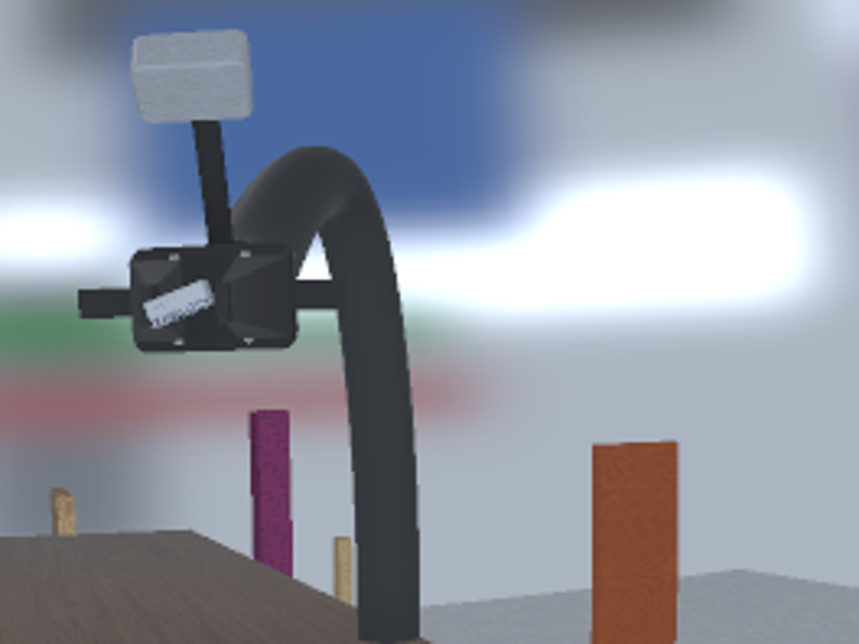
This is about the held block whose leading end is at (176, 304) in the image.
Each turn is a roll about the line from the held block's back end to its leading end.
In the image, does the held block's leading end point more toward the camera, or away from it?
toward
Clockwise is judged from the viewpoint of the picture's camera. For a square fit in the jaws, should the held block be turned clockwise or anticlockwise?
clockwise
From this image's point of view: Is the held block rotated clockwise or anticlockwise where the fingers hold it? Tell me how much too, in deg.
anticlockwise, 19.5 degrees
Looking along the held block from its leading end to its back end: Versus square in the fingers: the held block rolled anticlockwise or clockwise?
anticlockwise
